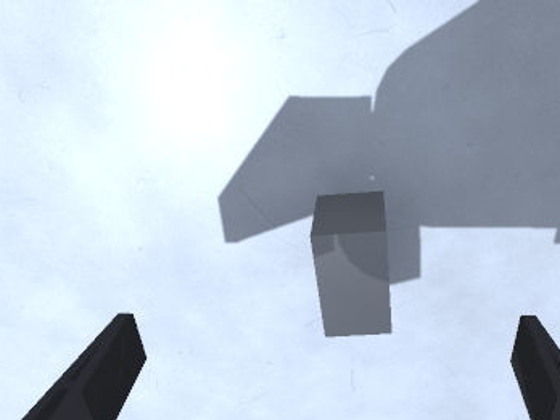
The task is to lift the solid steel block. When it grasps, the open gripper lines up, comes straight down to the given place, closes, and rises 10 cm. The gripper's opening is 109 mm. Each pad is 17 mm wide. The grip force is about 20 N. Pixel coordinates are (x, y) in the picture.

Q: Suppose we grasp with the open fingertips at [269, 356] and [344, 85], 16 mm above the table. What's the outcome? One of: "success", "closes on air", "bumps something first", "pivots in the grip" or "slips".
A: slips
